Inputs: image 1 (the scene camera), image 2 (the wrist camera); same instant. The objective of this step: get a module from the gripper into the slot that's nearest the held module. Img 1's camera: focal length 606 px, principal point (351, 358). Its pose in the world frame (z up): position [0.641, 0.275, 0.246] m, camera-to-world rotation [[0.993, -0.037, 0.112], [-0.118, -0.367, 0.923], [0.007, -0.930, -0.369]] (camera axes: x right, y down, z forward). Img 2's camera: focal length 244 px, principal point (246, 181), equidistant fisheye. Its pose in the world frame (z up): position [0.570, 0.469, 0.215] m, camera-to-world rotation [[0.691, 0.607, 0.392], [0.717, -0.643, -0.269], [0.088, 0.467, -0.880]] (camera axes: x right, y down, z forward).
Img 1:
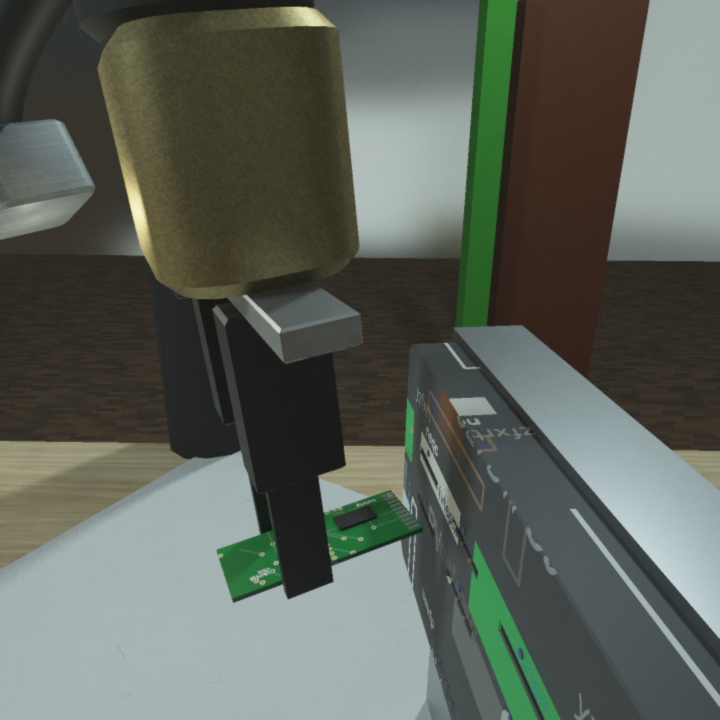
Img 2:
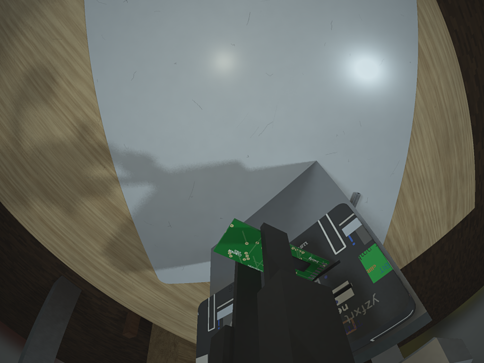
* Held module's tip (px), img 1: (406, 509)
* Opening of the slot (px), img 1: (425, 514)
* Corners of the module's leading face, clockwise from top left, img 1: (390, 489), (423, 527), (423, 531), (391, 493)
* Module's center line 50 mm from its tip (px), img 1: (251, 565)
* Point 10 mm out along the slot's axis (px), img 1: (394, 516)
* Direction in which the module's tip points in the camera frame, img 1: [0.92, -0.24, 0.32]
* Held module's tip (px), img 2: (317, 274)
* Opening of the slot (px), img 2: (323, 271)
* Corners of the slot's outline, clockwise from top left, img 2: (308, 280), (338, 259), (340, 262), (309, 283)
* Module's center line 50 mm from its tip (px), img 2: (237, 242)
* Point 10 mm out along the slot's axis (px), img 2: (315, 265)
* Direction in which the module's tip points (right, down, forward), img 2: [0.87, 0.46, 0.20]
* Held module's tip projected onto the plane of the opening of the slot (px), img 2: (323, 279)
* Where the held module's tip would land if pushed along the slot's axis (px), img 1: (427, 508)

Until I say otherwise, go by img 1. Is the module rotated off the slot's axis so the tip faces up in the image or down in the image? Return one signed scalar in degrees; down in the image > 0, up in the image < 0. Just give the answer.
-15

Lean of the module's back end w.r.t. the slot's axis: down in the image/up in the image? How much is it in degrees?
Down, 15°

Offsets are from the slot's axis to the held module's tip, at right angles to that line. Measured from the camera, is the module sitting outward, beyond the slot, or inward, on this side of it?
Inward

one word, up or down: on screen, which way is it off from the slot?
up

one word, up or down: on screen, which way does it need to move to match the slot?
down

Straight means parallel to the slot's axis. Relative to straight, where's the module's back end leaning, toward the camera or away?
It's leaning toward the camera.

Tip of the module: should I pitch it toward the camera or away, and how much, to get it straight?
Toward, 9°

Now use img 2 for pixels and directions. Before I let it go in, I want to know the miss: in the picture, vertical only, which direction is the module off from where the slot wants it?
Down

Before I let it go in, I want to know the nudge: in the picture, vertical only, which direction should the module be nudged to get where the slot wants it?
Up
